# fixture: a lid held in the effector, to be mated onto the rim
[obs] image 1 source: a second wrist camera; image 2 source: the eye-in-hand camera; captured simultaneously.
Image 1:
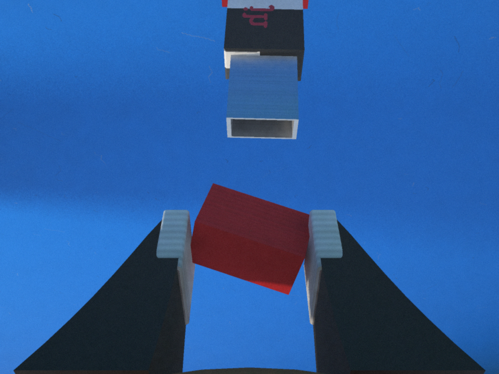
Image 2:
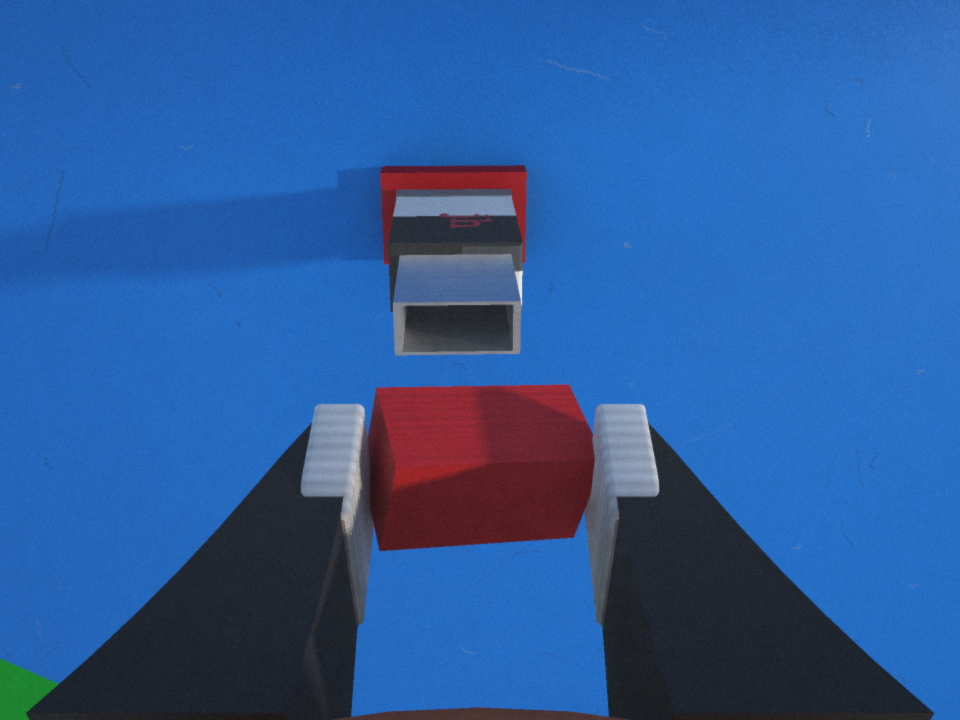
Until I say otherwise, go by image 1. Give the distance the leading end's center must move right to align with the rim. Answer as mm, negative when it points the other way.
1
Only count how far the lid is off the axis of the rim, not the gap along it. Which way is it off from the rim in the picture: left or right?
Left
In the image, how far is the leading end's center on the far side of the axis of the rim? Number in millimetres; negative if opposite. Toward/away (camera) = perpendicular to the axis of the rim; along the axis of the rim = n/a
-2
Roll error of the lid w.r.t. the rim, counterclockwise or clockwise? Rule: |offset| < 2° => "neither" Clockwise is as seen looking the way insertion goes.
clockwise
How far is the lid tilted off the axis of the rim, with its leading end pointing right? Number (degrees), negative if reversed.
12
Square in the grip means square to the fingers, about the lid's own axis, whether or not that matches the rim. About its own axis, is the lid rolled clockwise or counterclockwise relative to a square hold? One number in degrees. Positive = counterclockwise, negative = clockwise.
-12
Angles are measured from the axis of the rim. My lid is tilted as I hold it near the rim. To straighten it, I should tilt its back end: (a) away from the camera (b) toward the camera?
a
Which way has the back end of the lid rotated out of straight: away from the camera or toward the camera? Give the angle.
Toward the camera, 17°
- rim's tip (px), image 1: (262, 128)
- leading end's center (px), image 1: (257, 218)
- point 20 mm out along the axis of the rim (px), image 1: (260, 187)
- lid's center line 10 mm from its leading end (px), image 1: (247, 247)
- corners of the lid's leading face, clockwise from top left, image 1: (213, 182), (314, 215), (298, 252), (205, 221)
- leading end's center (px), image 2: (464, 425)
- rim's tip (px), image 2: (457, 328)
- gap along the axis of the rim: 30 mm
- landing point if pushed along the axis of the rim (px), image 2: (461, 338)
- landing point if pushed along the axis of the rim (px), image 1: (259, 124)
